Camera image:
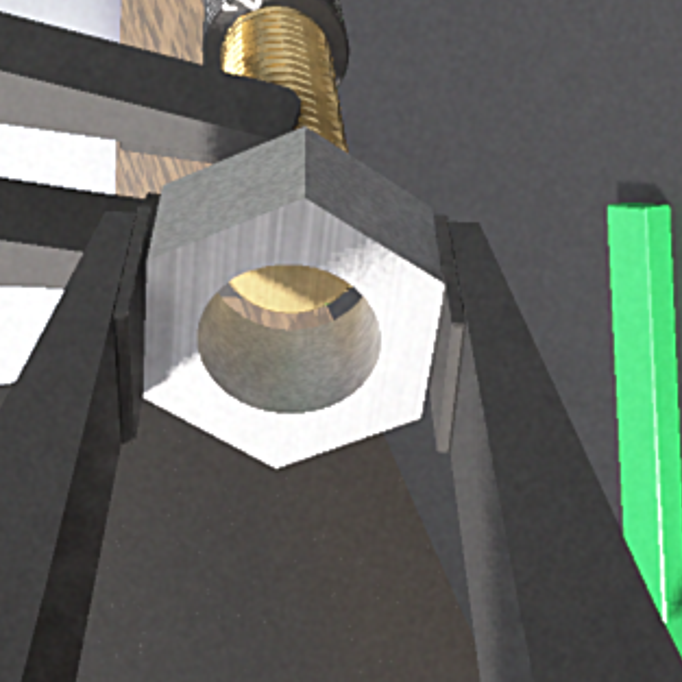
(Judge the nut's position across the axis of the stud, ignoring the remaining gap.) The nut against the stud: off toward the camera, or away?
toward the camera
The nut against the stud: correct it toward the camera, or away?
away
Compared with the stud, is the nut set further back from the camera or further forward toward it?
Further forward
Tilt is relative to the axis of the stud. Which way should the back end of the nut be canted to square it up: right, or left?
It should be canted right.
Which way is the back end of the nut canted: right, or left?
It's canted left.
